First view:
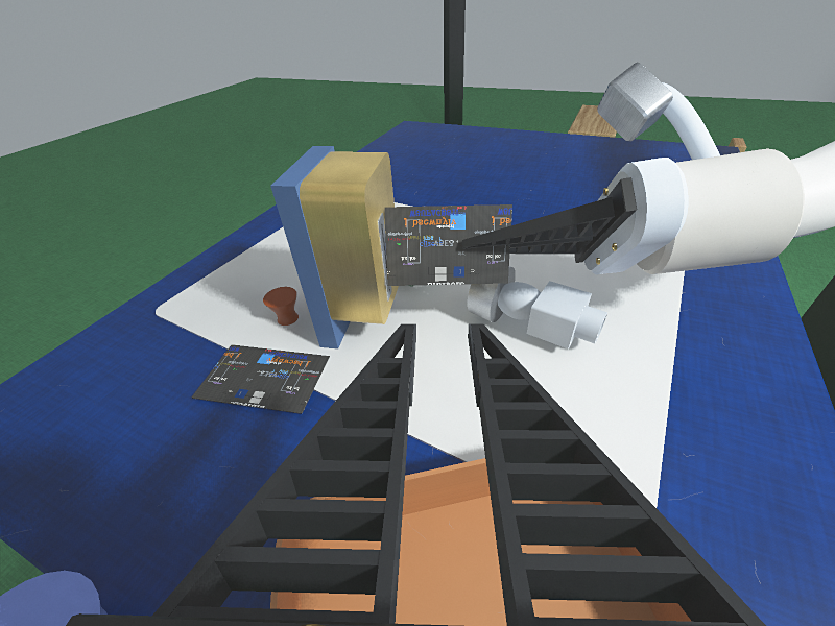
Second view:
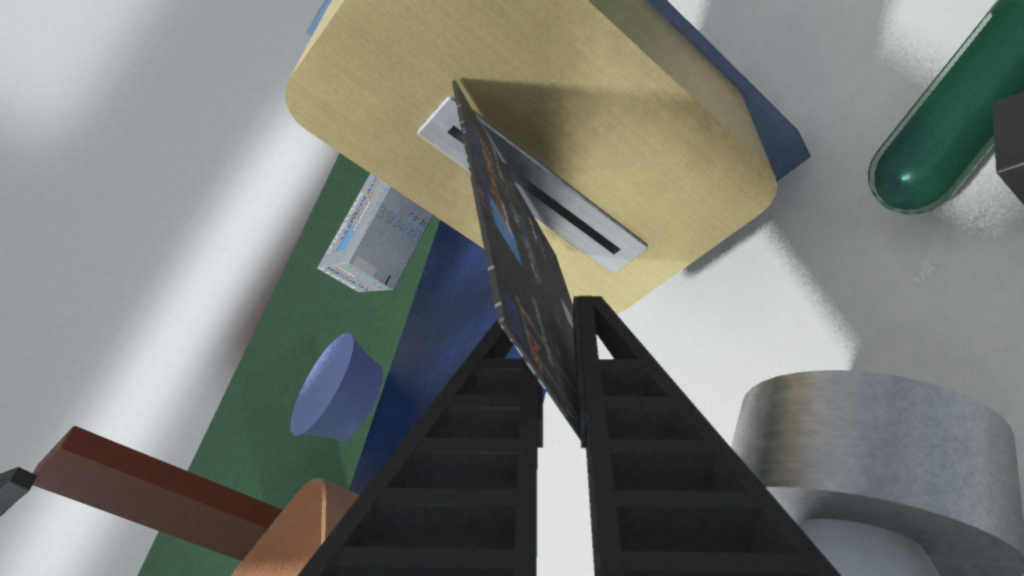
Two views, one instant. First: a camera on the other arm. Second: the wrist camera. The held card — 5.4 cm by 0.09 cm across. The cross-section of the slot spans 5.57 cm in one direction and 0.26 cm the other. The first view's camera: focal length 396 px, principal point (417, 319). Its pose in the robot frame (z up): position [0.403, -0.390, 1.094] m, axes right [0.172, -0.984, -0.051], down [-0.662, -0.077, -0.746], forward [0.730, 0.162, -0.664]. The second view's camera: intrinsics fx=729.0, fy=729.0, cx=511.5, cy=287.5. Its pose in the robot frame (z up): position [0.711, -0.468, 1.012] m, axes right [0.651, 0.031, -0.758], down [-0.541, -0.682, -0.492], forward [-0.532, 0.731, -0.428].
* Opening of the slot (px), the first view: (385, 259)
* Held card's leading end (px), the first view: (386, 247)
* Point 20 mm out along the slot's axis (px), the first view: (413, 261)
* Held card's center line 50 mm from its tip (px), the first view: (458, 246)
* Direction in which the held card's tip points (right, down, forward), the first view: [-1.00, 0.03, -0.02]
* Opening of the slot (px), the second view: (539, 194)
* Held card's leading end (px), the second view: (508, 175)
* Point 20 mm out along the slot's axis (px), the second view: (539, 246)
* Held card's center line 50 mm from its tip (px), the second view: (543, 297)
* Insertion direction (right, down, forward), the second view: [0.03, -0.68, 0.73]
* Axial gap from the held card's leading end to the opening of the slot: 1.2 mm
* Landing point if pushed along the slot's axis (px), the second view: (508, 172)
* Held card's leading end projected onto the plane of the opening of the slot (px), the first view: (384, 247)
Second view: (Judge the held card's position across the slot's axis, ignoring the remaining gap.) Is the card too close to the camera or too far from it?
Too close
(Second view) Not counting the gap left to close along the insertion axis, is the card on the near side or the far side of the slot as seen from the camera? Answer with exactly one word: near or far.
near
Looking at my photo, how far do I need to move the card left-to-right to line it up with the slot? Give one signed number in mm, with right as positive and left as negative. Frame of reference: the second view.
+7.8 mm
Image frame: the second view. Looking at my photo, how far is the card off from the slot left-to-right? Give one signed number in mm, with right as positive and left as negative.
-7.8 mm
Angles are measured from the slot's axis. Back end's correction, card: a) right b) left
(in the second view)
b
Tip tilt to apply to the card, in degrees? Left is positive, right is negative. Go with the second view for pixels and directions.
-9°
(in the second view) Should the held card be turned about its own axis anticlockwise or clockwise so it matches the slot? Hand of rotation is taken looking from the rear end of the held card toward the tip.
Anticlockwise
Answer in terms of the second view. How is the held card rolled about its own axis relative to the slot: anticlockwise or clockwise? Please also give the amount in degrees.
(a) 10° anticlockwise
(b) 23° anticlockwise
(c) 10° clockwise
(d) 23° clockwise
d
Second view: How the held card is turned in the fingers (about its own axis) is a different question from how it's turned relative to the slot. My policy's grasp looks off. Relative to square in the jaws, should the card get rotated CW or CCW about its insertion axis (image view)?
CW
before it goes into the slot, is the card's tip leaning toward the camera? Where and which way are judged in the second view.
no
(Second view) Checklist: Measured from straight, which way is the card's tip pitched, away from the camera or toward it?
The tip is pitched 7° away from the camera.
